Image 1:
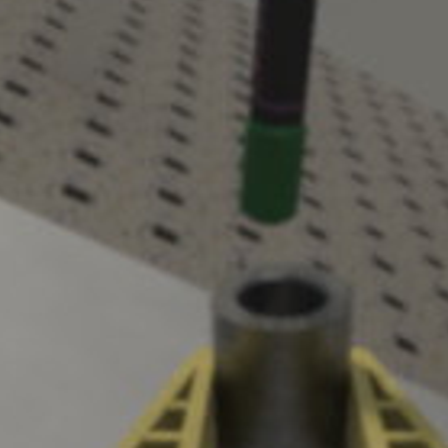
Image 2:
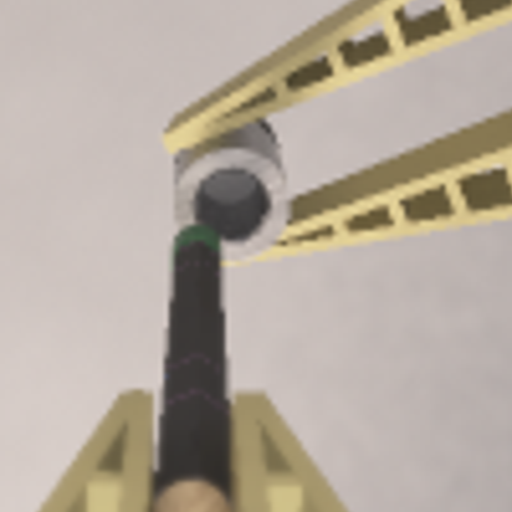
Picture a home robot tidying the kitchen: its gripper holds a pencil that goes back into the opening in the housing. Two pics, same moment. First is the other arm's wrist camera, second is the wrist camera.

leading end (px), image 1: (267, 215)
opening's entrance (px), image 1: (281, 294)
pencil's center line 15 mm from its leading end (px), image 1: (277, 109)
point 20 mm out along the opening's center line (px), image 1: (282, 154)
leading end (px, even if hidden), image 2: (196, 247)
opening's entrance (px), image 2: (231, 206)
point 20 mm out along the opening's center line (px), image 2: (234, 238)
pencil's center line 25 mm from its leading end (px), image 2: (196, 278)
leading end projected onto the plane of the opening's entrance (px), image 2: (196, 233)
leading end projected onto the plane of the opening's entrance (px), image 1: (267, 270)
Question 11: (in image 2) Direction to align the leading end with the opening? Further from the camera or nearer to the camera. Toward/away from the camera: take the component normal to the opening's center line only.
nearer
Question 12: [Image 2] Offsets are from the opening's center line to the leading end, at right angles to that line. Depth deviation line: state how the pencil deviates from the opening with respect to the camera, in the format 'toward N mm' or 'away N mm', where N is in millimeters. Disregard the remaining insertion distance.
away 4.5 mm
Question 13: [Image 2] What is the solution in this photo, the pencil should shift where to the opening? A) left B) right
B
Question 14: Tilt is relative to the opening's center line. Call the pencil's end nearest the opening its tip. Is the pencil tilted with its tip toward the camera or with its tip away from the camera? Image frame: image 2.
It's tilted 5° with its tip away from the camera.
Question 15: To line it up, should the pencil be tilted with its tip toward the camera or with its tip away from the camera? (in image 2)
Tilt it 5° with its tip toward the camera.
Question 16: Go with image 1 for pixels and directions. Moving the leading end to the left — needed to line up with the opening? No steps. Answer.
no
